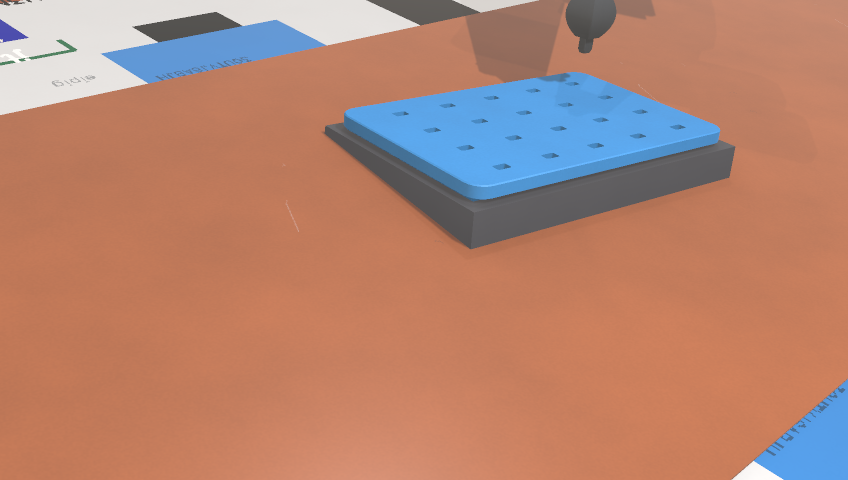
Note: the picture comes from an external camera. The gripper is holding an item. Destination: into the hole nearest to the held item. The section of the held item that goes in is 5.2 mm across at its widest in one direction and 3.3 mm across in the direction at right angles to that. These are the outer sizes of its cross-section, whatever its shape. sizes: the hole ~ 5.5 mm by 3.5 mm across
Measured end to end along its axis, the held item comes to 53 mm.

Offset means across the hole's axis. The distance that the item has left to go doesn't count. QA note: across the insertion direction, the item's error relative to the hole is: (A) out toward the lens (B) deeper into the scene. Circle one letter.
A

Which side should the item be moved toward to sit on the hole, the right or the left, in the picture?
left

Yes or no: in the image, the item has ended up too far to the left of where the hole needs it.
No
